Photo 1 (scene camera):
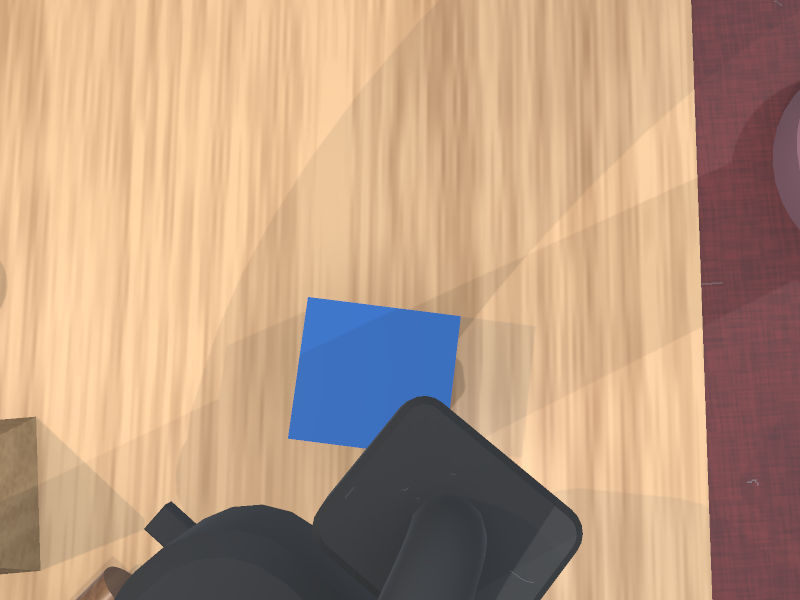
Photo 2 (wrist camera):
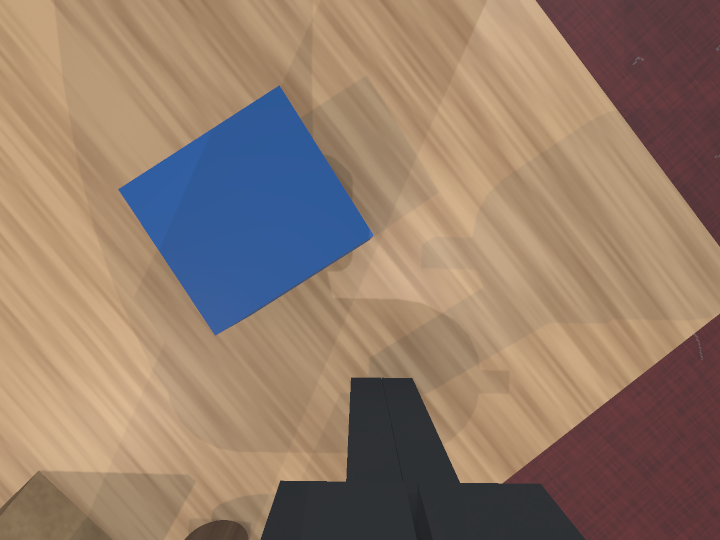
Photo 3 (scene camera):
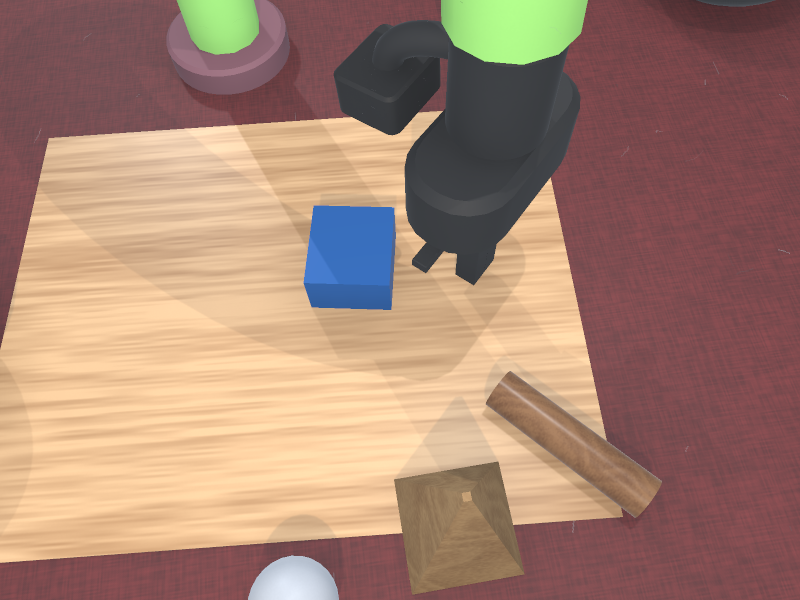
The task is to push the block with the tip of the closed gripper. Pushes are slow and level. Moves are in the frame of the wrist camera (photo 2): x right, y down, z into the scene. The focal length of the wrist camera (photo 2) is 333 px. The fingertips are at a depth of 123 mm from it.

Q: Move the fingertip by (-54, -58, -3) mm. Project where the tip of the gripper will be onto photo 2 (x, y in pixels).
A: (232, 236)

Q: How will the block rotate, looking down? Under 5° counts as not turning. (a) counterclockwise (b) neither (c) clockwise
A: c
